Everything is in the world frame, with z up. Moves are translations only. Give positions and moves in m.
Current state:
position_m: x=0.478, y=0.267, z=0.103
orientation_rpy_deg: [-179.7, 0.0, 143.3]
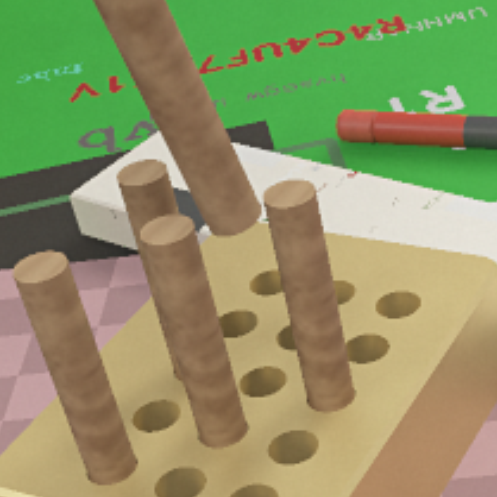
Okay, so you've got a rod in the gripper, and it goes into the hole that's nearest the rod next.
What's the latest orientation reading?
[-179.7, 0.0, 143.3]

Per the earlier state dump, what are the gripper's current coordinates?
x=0.478, y=0.267, z=0.103

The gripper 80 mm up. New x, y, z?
x=0.478, y=0.267, z=0.183

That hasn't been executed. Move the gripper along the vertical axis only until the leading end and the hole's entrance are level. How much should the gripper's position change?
x=0.000, y=0.000, z=-0.039
